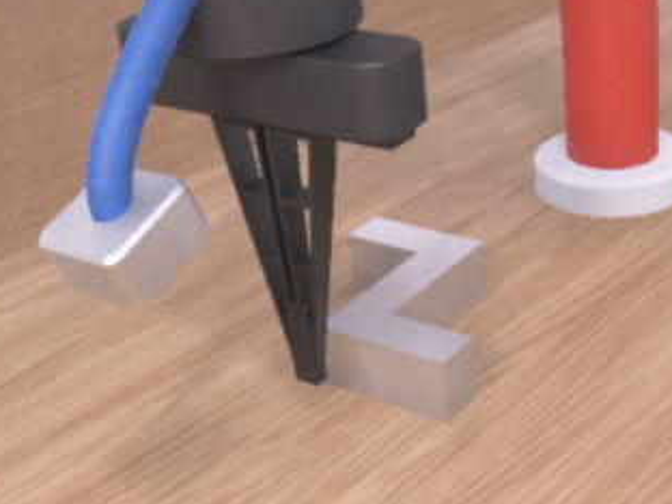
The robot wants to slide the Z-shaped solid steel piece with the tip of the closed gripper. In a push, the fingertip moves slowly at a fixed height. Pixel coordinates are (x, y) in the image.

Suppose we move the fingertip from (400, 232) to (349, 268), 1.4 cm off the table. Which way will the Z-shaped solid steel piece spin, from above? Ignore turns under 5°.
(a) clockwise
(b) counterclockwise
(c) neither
b

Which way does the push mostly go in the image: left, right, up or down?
left
